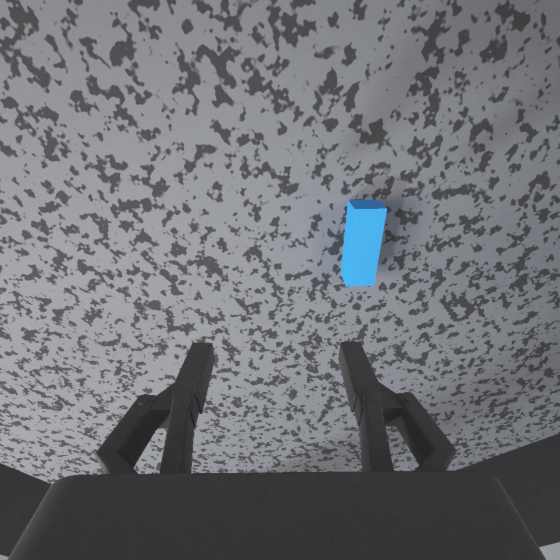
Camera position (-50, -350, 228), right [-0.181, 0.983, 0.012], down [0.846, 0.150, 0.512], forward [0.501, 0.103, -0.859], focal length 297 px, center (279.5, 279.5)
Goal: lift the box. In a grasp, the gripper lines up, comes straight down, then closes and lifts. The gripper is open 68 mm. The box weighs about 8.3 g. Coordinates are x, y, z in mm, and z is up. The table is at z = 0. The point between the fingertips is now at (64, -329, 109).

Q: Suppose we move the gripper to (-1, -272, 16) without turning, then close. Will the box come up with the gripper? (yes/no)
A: yes

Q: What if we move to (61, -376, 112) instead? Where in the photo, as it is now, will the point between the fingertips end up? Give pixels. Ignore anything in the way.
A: (188, 340)

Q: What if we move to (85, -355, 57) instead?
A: (236, 315)
